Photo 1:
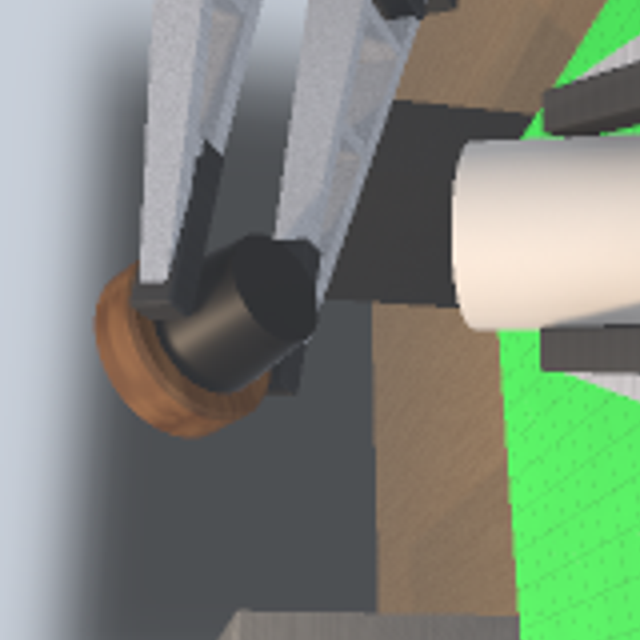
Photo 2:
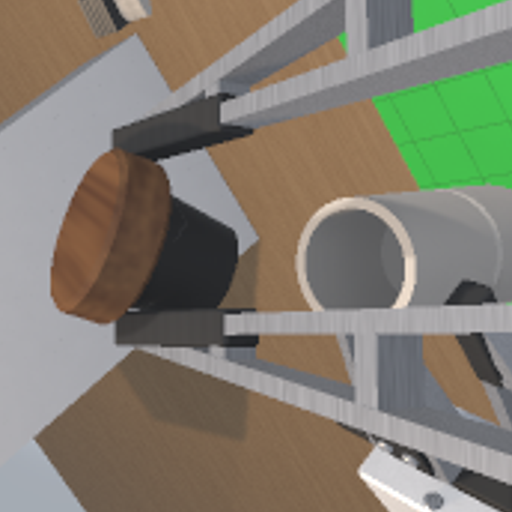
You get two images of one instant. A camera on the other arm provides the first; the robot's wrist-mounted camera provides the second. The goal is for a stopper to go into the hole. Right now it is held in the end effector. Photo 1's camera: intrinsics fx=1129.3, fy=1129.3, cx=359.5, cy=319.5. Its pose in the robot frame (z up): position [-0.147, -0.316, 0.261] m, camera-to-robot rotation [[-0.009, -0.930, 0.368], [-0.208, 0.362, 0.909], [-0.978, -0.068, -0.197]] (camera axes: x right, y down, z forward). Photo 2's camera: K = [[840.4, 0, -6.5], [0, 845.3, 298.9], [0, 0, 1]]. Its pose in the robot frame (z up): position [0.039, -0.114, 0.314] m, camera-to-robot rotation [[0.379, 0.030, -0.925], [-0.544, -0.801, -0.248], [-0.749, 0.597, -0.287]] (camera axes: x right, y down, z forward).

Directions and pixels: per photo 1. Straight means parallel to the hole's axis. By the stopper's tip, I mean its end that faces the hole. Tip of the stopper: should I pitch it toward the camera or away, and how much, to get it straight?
Away, 16°
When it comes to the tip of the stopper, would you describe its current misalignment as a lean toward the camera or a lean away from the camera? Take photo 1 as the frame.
Toward
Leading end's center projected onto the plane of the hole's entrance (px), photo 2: [321, 257]
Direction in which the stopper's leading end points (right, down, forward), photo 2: [0.93, 0.30, 0.22]
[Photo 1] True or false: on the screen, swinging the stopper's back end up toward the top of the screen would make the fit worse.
False
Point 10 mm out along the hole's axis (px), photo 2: [315, 272]
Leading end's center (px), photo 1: [276, 287]
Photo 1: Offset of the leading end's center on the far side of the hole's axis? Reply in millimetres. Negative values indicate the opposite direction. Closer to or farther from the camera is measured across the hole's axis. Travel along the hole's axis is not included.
-1
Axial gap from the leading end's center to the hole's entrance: 29 mm
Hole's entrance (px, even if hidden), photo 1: [474, 236]
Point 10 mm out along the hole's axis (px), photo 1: [404, 237]
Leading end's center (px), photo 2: [210, 273]
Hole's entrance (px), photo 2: [352, 266]
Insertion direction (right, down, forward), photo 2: [0.86, -0.12, 0.49]
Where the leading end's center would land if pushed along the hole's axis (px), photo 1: [473, 286]
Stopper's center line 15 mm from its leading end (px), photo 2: [133, 246]
